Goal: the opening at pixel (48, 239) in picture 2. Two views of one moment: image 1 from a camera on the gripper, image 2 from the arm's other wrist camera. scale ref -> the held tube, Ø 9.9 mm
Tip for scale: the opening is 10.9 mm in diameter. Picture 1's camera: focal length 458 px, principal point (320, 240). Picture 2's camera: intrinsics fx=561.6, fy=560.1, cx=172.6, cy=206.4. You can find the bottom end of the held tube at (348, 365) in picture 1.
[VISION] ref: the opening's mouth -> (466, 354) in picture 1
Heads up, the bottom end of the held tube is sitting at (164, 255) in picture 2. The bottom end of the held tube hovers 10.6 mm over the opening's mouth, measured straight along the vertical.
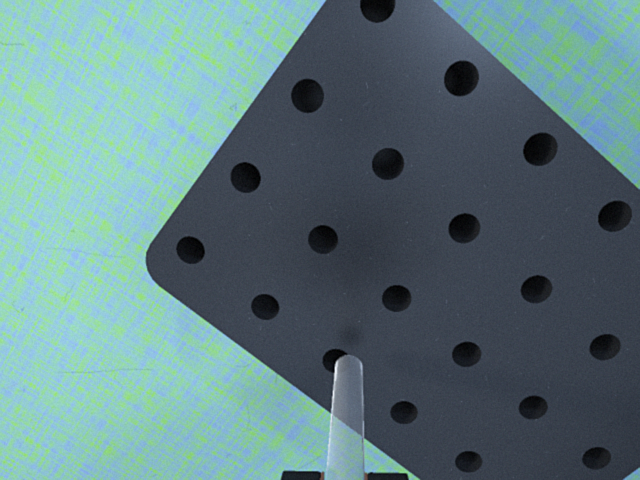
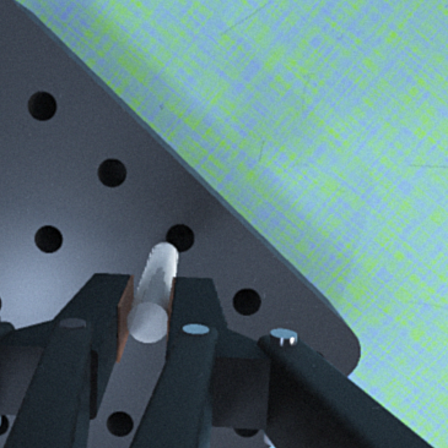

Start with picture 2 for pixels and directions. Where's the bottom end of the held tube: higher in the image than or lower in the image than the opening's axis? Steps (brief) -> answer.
Leading end at (164, 255), opening at (48, 239)
Gap along the axis ≈ 10.6 mm
Pushed straight in, it lands at (165, 249)
Its miss has a component of 9.1 px down in the image
Scale that way ≈ 2.62 px/mm
Offset = 9.1 / 2.62 = 3.5 mm
Answer: lower
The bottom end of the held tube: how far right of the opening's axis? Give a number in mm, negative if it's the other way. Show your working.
Leading end at (164, 255), opening at (48, 239)
Gap along the axis ≈ 10.6 mm
Pushed straight in, it lands at (165, 249)
Its miss has a component of 116.8 px right
Scale that way ≈ 2.66 px/mm
Offset = 116.8 / 2.66 = 43.9 mm
Answer: +43.9
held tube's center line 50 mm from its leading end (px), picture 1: (345, 472)
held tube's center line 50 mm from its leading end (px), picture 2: (153, 297)
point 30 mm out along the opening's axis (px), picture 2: (24, 257)
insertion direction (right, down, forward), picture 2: [0.04, -0.14, 0.99]
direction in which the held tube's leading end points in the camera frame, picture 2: [0.04, -0.14, 0.99]
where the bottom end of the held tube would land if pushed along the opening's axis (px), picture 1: (349, 350)
